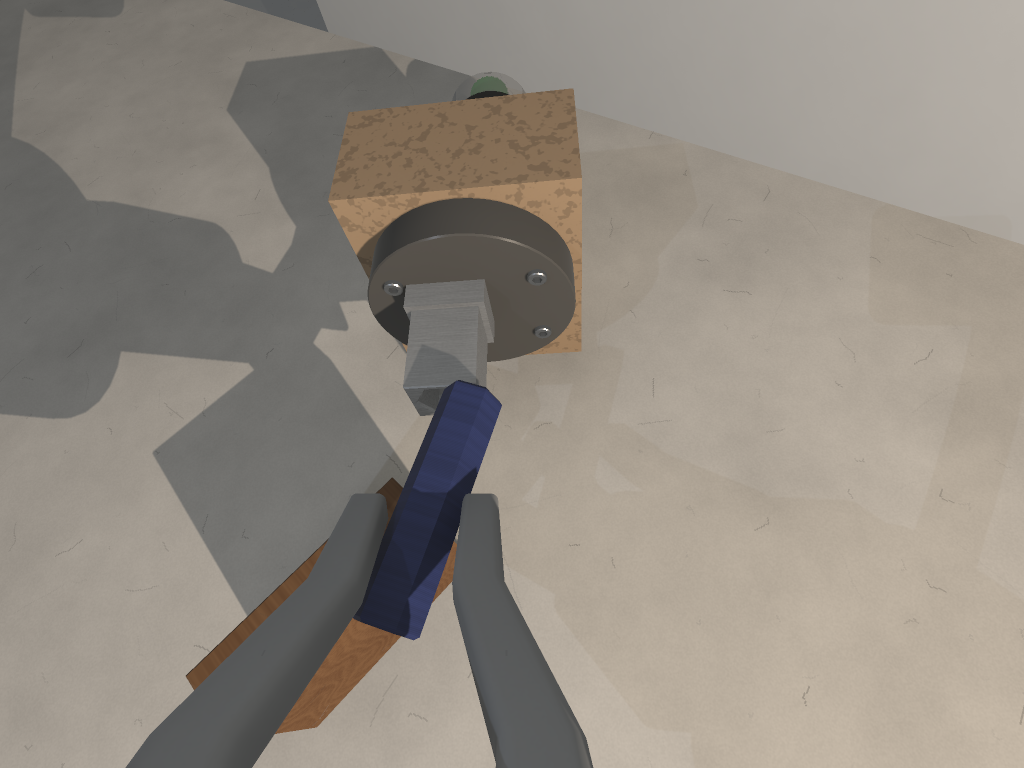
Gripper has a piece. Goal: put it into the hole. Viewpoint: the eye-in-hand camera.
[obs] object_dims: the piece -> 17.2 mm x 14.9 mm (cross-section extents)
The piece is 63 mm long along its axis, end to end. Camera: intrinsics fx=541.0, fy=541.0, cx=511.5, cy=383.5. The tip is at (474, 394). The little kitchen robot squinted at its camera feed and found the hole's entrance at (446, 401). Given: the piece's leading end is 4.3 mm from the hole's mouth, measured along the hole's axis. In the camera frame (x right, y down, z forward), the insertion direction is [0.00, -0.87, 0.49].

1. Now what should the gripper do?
Tilt the piece's back end 17° right and 4° to the near side, pivoting on its tip. Roll it 6° counterclockwise, as seen from its back end. Move the piece 8.1 mm left and 13.7 mm to the far side. Then push it straight in.
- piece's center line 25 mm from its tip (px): (442, 475)
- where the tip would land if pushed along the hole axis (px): (474, 380)
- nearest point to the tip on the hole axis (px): (445, 414)
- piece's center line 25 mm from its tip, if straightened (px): (471, 479)
